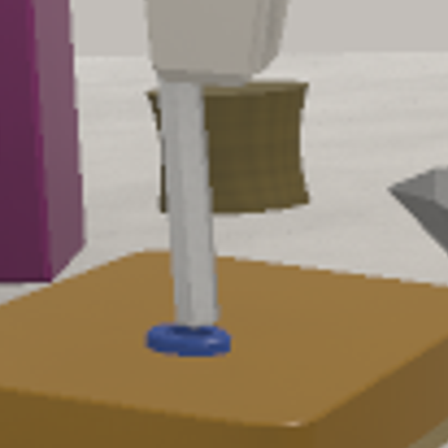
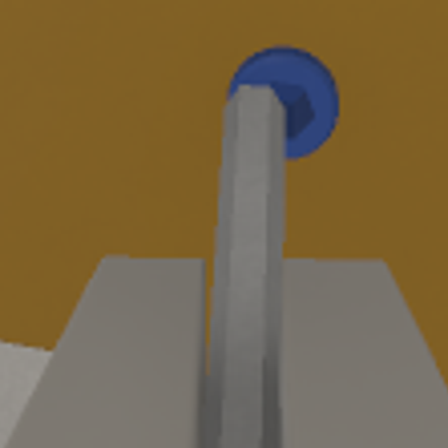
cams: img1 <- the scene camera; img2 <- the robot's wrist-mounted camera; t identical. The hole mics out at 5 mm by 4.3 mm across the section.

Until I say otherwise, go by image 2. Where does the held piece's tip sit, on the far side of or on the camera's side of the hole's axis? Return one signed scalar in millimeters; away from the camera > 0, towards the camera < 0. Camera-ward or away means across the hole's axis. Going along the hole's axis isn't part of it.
-0.4
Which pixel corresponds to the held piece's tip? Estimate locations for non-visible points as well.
(254, 106)
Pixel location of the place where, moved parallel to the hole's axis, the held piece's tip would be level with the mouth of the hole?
(255, 103)
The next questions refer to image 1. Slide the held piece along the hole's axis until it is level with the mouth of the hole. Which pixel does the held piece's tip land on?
(198, 327)
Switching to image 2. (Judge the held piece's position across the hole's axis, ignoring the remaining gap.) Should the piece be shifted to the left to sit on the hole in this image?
No
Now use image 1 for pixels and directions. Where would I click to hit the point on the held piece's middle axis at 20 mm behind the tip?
(183, 125)
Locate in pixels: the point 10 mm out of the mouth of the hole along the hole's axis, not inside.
(195, 232)
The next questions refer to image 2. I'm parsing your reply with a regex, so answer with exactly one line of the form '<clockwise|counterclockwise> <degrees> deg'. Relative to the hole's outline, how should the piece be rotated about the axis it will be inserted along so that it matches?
clockwise 10 deg
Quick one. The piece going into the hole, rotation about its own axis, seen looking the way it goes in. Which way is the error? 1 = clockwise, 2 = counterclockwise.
2
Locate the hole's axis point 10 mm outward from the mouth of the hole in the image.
(282, 184)
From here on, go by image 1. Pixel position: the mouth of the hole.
(189, 331)
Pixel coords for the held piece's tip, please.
(198, 323)
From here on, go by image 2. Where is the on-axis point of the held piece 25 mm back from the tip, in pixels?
(244, 371)
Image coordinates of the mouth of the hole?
(283, 110)
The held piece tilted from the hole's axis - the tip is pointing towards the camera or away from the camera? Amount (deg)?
Towards, 8 deg
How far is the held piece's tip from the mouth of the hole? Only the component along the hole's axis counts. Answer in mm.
0.4 mm
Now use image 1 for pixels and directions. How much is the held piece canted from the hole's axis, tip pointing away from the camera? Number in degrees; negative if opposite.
-2
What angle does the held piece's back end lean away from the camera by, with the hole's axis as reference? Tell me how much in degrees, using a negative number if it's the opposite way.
2
